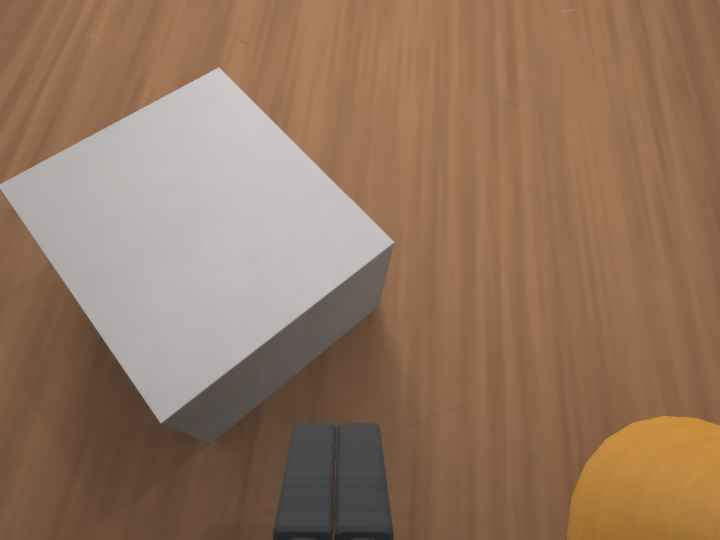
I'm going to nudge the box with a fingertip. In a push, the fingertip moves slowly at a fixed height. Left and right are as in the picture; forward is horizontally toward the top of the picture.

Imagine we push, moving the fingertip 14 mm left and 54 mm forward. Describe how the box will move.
It slides, and turns counterclockwise by about 20° (seen from above).
